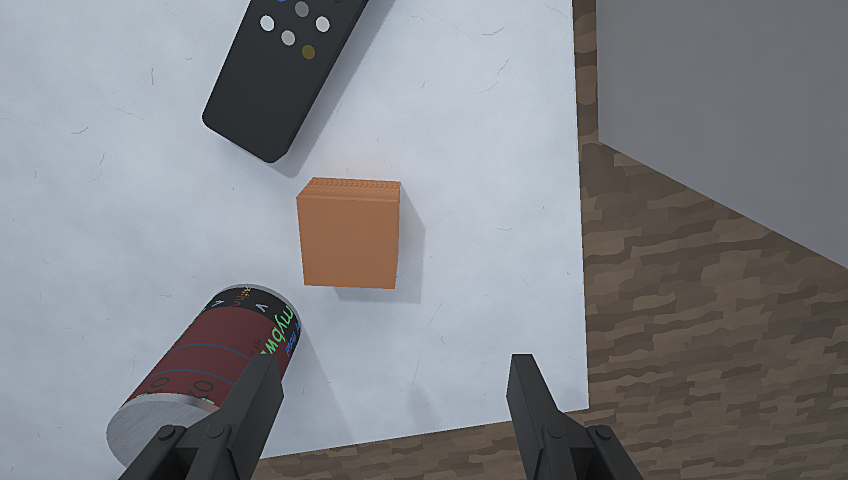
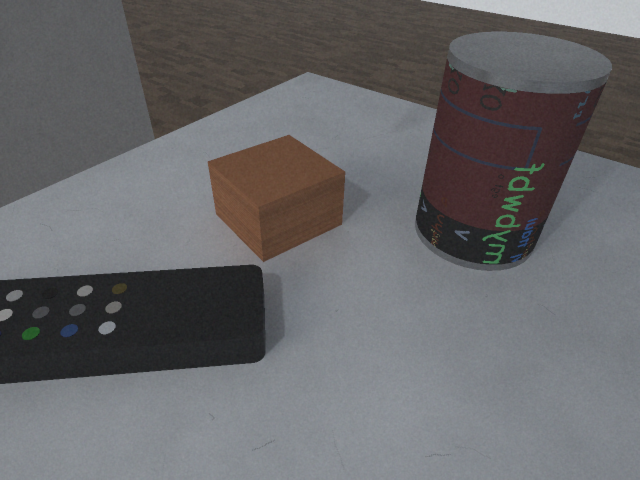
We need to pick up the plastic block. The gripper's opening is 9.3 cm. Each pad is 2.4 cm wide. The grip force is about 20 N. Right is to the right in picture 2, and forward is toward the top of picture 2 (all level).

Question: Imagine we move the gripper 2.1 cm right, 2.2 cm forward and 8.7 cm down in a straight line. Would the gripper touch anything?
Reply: No
